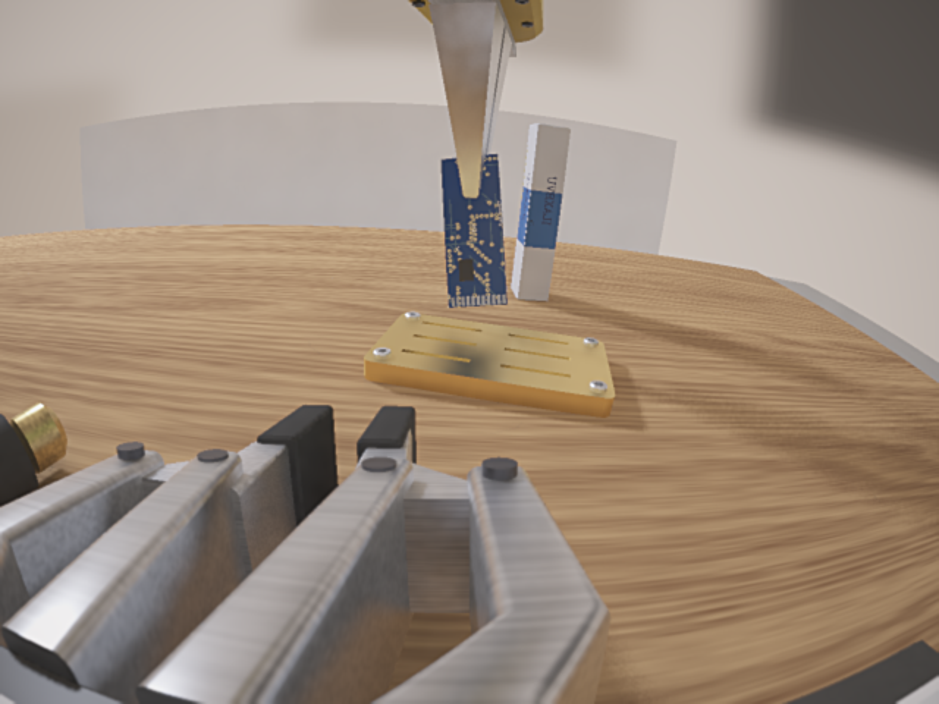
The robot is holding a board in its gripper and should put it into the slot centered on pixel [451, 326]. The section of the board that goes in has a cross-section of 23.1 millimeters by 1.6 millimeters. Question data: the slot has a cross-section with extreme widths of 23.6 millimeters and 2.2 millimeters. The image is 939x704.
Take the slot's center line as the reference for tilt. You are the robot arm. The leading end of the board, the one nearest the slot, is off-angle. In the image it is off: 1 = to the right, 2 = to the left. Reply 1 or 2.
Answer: 1
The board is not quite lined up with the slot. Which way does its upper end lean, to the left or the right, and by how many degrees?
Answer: To the left, 8°
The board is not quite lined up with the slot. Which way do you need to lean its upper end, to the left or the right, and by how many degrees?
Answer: To the right, 8°
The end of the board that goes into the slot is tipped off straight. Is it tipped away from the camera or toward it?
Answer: toward
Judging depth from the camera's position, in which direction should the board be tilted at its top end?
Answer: Toward the camera's position
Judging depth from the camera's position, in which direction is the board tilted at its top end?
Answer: Away from the camera's position
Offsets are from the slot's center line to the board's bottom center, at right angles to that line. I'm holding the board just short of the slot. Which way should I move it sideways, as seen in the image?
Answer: Left.
